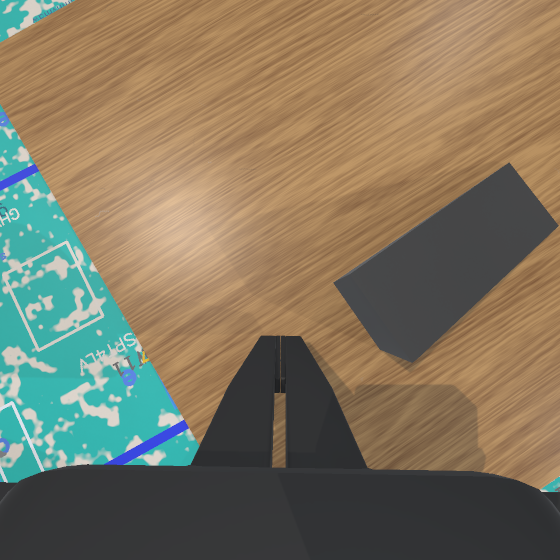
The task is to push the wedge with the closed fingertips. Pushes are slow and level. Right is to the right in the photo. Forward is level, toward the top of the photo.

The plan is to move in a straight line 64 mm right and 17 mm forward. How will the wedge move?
It slides, and turns counterclockwise by about 15° (seen from above).

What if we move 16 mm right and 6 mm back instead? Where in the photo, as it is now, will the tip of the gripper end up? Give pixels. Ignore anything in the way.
(315, 354)

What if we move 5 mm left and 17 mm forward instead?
(269, 304)
